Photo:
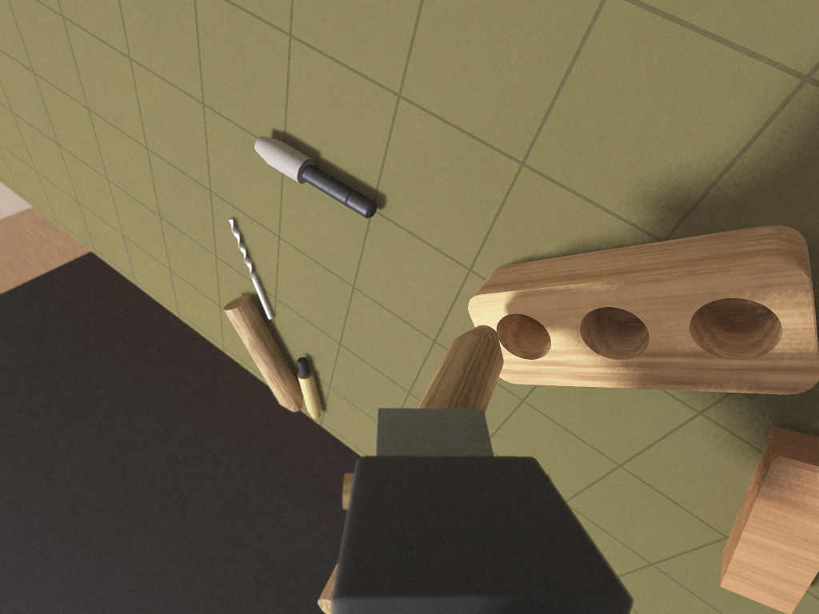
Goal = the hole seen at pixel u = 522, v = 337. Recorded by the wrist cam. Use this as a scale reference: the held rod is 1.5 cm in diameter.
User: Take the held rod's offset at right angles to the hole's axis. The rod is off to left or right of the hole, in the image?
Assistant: Left
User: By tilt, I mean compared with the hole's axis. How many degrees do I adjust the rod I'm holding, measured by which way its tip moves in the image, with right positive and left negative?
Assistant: 7.6°
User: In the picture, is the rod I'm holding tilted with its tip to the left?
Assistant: Yes
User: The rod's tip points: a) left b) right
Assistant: a
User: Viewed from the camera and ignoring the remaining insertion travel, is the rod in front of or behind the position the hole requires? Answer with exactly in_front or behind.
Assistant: in_front
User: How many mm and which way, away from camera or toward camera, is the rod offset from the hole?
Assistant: 3.2 mm toward the camera.
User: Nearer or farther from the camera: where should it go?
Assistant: farther
